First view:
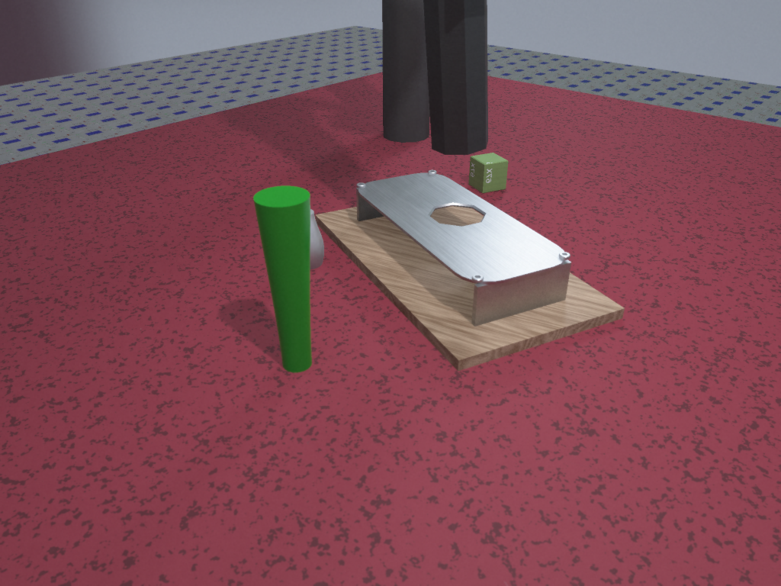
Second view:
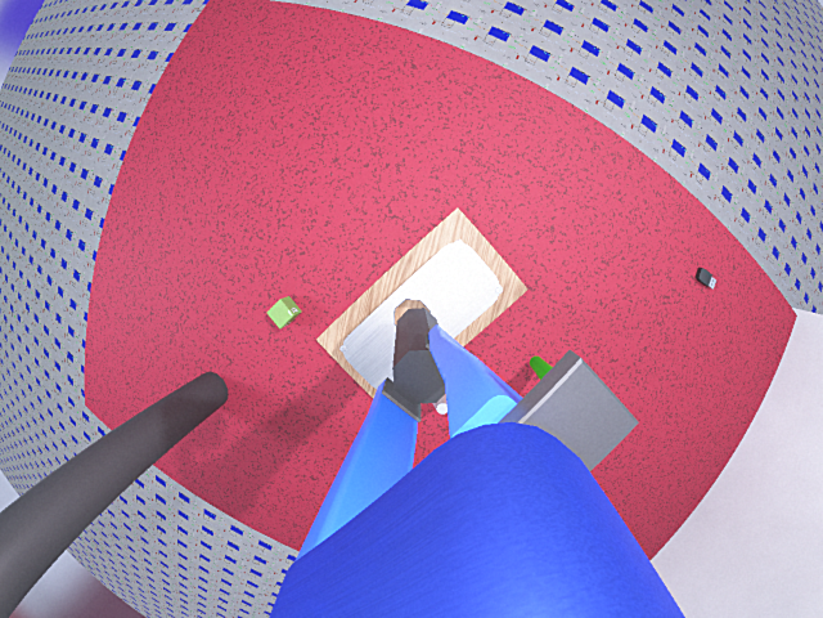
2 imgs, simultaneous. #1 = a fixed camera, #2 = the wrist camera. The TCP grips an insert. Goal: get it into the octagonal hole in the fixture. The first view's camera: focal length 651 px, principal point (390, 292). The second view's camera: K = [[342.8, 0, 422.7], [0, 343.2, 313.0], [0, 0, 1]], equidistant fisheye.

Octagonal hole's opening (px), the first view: (457, 214)
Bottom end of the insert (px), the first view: (460, 144)
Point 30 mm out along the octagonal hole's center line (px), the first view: (459, 164)
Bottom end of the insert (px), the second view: (417, 327)
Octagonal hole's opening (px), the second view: (412, 317)
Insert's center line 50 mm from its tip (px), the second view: (419, 351)
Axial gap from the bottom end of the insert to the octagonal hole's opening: 43.2 mm
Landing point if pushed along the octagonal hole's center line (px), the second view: (418, 316)
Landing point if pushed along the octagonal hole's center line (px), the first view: (456, 218)

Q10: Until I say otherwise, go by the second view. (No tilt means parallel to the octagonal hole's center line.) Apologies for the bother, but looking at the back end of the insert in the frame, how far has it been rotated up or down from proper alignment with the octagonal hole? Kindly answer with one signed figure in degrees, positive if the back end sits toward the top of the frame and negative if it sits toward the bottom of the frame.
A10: -4°

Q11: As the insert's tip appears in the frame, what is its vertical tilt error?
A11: Tip tilted up

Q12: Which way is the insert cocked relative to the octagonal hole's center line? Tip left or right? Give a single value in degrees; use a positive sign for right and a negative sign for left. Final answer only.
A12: -4

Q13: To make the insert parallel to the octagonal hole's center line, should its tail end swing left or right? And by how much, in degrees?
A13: Left, 4°
